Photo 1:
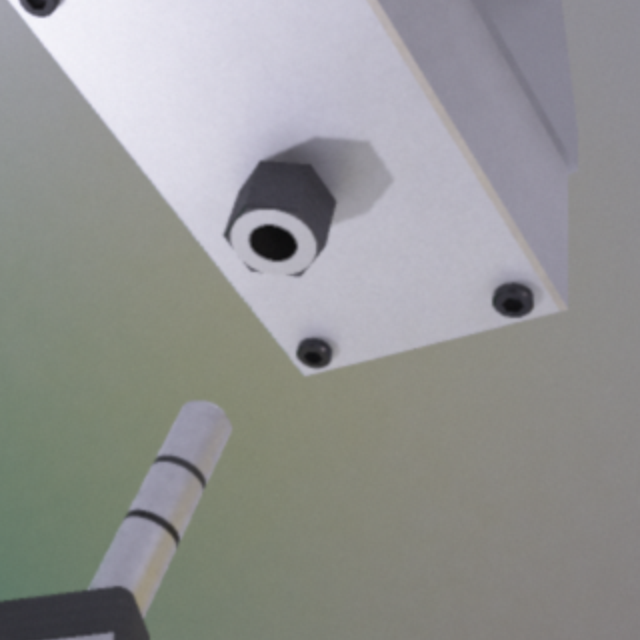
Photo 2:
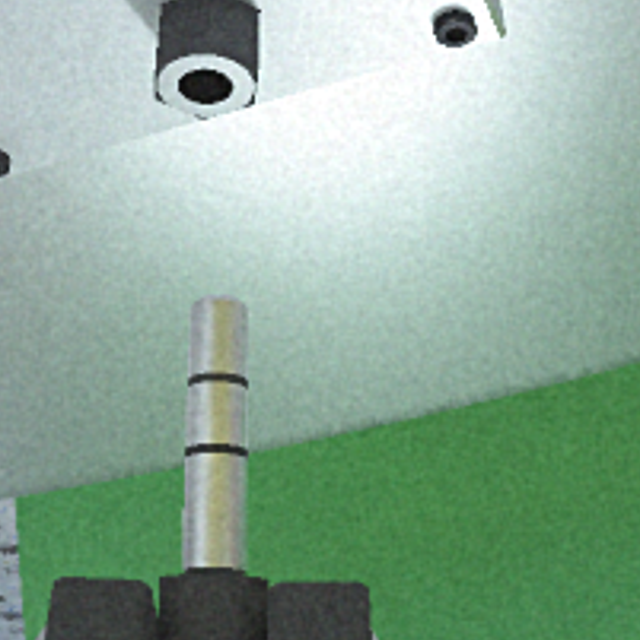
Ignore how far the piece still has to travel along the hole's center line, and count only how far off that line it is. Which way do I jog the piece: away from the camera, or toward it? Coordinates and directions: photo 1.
toward
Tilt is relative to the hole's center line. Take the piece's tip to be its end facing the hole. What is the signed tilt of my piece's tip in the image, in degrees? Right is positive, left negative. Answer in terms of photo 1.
7.5°
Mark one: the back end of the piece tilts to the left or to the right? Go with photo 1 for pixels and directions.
left
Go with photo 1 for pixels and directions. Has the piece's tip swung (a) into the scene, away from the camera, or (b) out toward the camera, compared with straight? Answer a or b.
b
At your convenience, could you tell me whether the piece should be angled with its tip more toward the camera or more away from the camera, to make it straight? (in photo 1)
Away
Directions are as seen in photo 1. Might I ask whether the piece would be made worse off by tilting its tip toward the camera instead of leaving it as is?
Yes
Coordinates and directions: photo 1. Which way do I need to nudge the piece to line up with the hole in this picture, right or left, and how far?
Right, 1.4 mm
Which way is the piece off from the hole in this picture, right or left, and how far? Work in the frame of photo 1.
Left, 1.4 mm
